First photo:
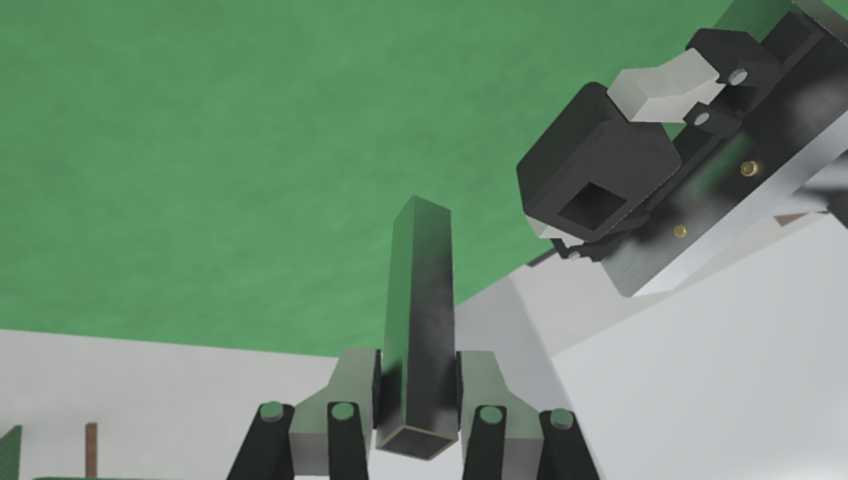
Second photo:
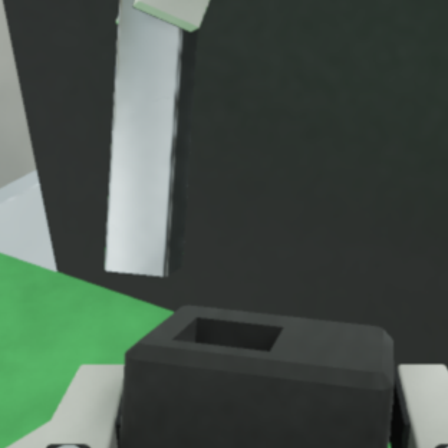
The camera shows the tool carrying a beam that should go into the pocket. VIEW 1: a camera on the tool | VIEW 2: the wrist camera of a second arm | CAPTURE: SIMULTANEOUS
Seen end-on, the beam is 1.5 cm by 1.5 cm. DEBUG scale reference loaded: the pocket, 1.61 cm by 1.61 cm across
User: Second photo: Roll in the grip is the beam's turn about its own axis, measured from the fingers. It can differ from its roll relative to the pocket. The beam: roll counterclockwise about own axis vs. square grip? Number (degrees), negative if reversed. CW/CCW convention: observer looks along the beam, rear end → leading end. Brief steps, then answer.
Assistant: Across its leading end, its midline runs from (114, 264) to (175, 271)
Square in the fingers, that would run from (112, 267) to (175, 268)
So it's rolled about 27° clockwise
Answer: -27

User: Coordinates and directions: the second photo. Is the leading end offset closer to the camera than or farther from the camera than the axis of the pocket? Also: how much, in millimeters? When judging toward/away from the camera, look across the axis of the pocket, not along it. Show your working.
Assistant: The second photo: leading end at (144, 267), pocket at (230, 333)
The first photo: leading end at (422, 217), pocket at (591, 207)
Let g be the gap along the axis, d the offset away from the second photo's camera, and s the offset to the right in the second photo
s ≈ -17.7 mm
In the second photo it looks 13.9 mm out along the axis: 0.96 g + 0.26 d + 0.02 s = 13.9
In the first photo it looks -52.6 mm across the axis (right is positive): -0.78 d + 0.62 s = -52.6
Solving: g = 0.4 mm, d = 53.4 mm
Answer: Farther, 53.4 mm

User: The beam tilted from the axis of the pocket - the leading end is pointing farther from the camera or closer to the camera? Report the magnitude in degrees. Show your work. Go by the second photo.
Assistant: If it were straight, the beam would be seen about 79° from end-on
It's seen about 79° from end-on
Its rear end leans 79 - 79 = 0°
Answer: 0°

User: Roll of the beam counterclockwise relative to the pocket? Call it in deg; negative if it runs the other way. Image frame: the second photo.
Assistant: 1

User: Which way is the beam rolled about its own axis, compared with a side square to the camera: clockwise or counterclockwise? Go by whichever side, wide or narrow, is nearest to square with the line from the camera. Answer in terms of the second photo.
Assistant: Clockwise
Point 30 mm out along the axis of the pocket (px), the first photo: (613, 277)
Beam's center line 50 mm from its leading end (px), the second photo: (157, 55)
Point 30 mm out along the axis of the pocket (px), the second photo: (243, 157)
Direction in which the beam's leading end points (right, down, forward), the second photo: [-0.07, 0.99, 0.09]
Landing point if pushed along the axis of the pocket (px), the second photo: (144, 269)
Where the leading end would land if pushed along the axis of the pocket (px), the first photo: (422, 216)
